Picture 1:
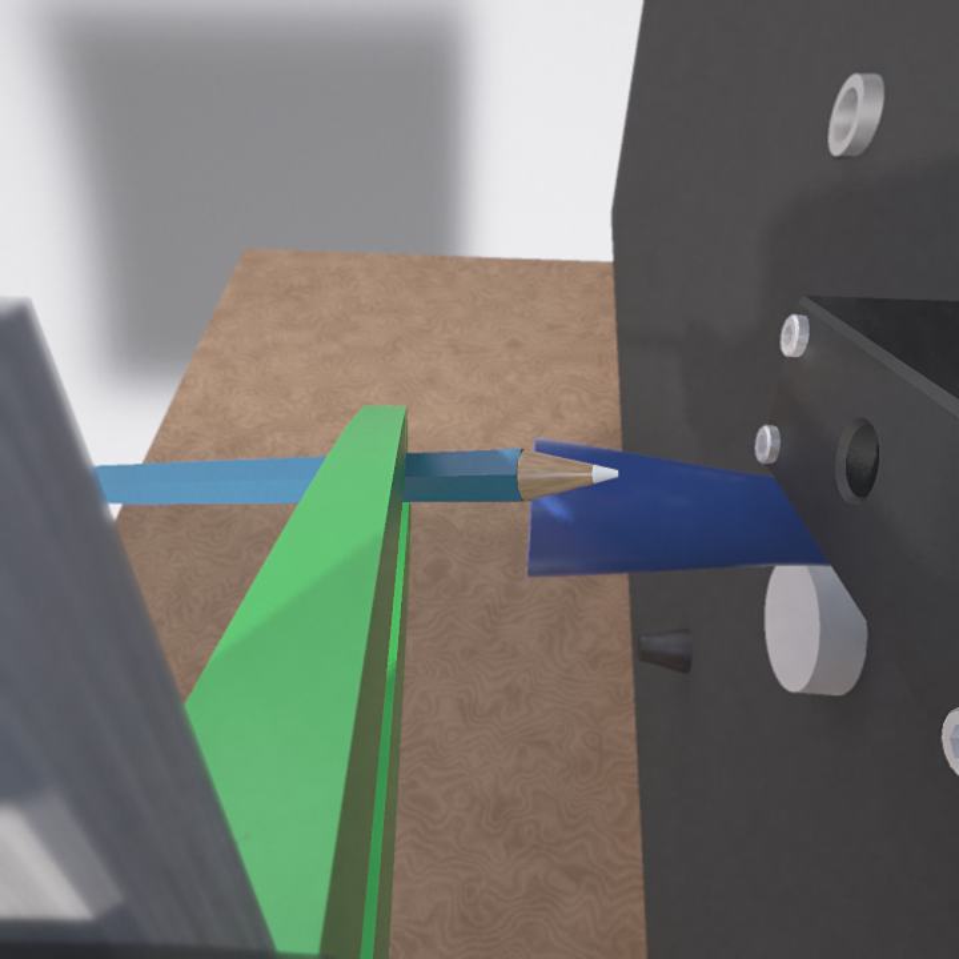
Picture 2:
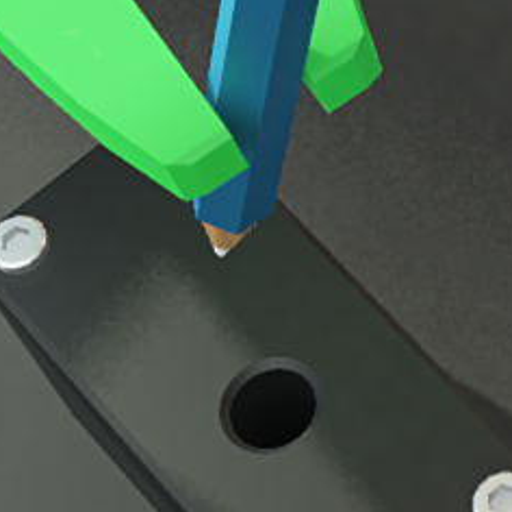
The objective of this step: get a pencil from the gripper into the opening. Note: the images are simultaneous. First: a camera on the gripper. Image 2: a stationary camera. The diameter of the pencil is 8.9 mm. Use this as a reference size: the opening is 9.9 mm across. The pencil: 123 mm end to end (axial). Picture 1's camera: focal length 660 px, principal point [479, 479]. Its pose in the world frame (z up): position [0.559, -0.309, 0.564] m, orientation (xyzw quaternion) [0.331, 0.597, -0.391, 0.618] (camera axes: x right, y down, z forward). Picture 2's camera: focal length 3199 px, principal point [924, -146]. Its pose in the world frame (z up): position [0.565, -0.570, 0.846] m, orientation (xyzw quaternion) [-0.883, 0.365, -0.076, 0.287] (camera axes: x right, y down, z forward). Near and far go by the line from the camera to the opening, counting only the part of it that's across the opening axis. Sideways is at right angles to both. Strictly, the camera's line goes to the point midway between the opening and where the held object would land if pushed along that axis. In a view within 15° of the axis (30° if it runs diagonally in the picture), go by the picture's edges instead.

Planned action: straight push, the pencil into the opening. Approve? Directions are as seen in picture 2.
Not yet. Tilt the pencil's tail end 15 degrees left and 12 degrees away from the camera, pivoting on its leading end. Shift the pencil 3.3 mm left and 1.4 mm towards the camera. Then guide it straight in.
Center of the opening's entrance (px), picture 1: [855, 461]
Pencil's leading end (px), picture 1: [618, 473]
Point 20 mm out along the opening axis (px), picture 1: [705, 453]
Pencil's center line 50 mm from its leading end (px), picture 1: [322, 480]
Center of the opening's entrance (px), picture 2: [271, 405]
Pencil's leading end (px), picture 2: [220, 251]
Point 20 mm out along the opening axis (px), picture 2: [226, 326]
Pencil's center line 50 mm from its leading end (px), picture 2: [265, 25]
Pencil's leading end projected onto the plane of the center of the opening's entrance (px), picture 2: [291, 380]
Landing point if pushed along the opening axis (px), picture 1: [850, 486]
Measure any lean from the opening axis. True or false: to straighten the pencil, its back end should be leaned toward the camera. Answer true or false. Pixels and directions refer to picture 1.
true
